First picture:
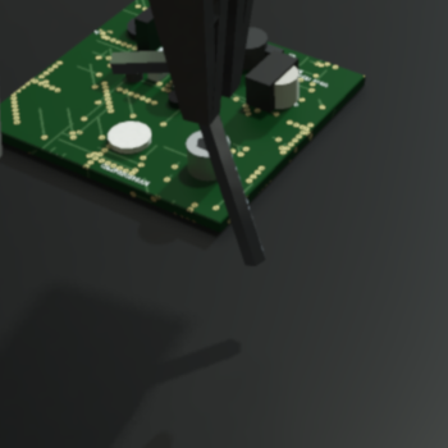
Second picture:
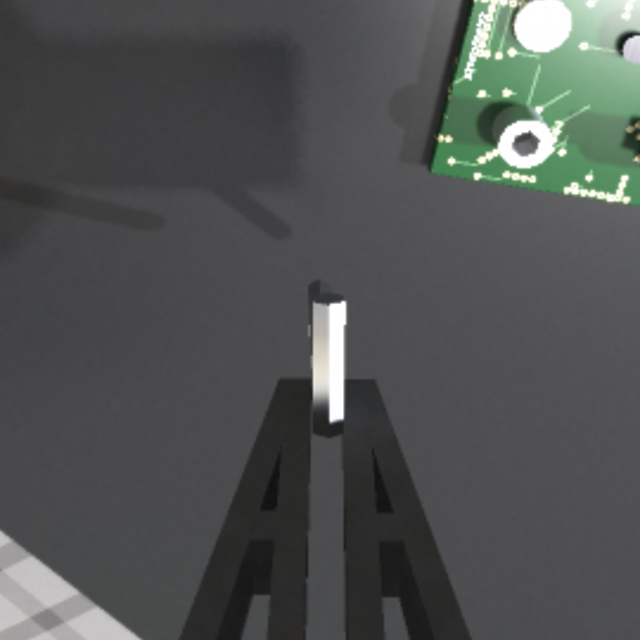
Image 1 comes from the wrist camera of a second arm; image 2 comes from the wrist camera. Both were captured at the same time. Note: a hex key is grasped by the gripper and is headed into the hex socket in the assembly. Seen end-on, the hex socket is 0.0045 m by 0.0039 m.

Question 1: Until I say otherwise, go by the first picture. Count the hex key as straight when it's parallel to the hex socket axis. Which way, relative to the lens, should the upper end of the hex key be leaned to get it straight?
Toward the lens
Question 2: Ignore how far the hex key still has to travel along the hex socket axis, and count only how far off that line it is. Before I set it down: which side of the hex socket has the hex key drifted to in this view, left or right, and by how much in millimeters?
Right, 7 millimeters
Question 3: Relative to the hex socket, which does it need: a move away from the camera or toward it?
away
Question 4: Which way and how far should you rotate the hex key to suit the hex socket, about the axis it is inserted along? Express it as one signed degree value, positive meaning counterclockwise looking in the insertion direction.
-10°
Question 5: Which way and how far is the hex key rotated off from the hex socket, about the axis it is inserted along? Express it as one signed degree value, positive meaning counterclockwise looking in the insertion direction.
+10°
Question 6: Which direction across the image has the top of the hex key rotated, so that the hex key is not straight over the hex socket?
Left
